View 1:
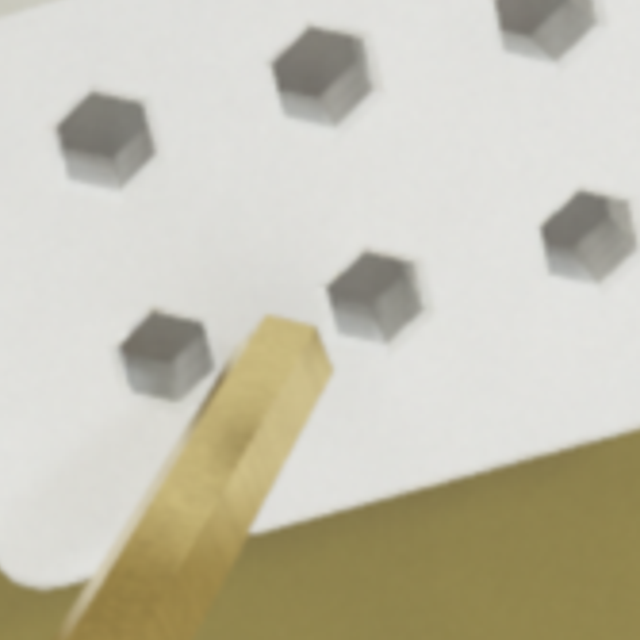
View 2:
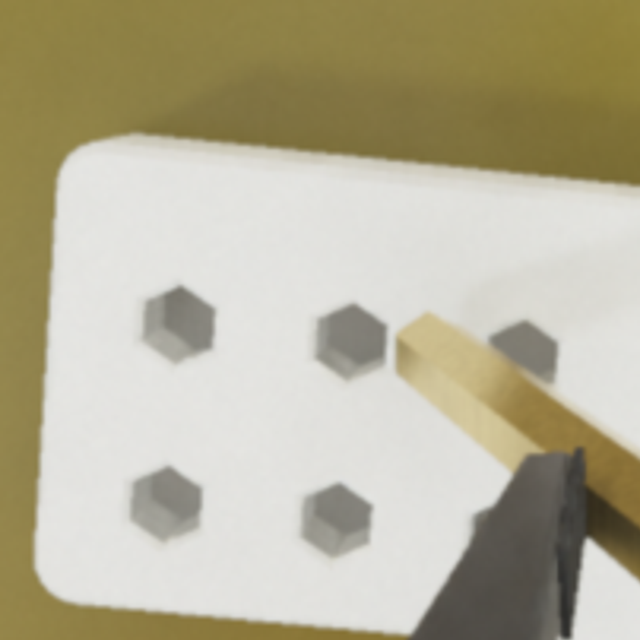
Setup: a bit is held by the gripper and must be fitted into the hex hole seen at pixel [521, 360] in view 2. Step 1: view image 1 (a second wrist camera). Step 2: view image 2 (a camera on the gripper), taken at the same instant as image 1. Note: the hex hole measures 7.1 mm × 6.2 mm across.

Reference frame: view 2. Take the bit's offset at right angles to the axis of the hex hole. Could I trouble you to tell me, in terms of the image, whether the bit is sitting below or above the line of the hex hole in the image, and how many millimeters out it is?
Above, 2 mm
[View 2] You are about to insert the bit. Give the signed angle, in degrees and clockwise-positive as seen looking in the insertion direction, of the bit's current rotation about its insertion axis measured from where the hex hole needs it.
-7°
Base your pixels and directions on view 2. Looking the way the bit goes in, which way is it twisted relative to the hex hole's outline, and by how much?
Counterclockwise, 7°
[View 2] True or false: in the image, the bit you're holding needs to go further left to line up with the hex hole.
False
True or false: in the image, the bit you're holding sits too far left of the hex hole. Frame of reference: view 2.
True
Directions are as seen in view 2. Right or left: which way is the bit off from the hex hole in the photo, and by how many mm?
Left, 8 mm
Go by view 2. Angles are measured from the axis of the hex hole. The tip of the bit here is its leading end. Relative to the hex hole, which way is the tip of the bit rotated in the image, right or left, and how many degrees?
Left, 22 degrees
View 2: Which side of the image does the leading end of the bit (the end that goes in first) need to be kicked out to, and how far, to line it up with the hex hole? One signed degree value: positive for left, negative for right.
-22°
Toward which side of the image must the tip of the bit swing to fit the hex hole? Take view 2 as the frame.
Right
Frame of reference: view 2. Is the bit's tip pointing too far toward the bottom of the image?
No
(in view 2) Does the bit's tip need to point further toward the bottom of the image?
Yes
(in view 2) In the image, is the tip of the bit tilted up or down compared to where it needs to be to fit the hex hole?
up
